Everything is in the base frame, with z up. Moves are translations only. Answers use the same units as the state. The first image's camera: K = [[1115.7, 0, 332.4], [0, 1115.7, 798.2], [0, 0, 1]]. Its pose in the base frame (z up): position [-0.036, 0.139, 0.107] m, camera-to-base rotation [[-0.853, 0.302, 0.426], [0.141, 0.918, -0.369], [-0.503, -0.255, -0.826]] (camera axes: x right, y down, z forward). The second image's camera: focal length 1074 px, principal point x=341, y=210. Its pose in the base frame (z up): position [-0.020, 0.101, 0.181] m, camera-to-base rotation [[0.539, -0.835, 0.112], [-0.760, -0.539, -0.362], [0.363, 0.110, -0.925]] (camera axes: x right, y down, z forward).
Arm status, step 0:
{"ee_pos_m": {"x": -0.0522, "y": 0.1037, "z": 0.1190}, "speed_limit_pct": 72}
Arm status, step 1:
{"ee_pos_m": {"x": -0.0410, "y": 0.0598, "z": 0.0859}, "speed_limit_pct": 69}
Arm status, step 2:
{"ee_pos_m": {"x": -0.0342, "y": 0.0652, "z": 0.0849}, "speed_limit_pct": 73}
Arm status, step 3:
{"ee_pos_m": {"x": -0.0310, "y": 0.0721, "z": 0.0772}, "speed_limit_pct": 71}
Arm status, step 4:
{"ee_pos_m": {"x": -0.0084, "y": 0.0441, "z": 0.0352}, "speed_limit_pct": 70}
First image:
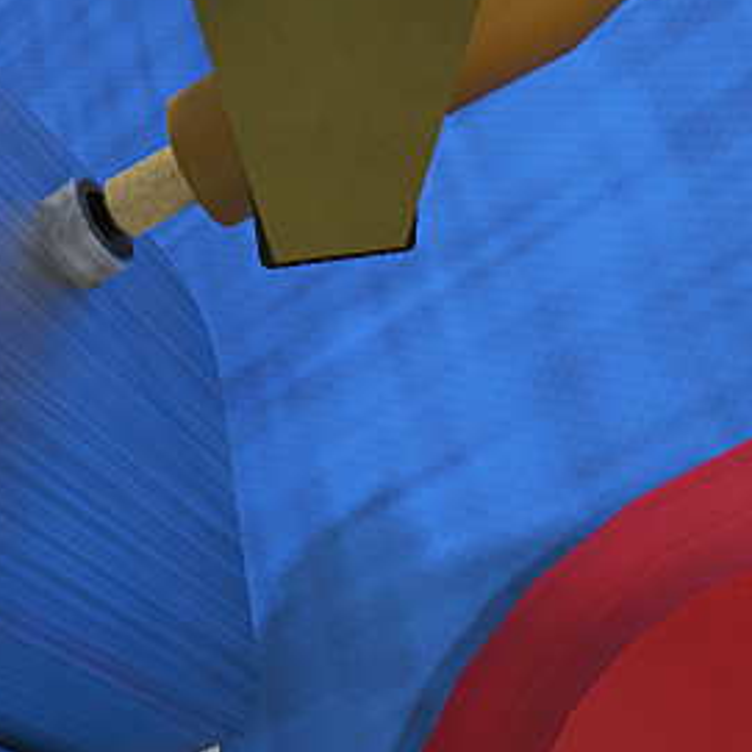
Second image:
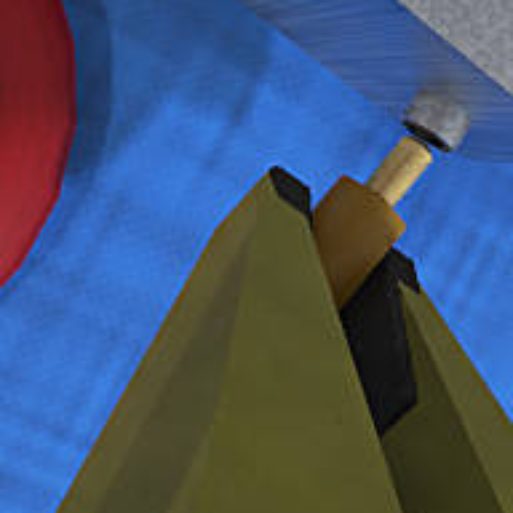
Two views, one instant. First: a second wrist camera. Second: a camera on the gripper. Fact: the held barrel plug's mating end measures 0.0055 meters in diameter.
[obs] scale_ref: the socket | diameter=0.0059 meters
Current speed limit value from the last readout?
70%
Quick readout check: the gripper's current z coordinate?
0.0352 m
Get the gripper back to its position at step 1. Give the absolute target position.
{"x": -0.0410, "y": 0.0598, "z": 0.0859}
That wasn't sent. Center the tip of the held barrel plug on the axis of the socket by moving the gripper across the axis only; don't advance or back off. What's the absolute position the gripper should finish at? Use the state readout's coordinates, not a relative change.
{"x": -0.0084, "y": 0.0440, "z": 0.0350}
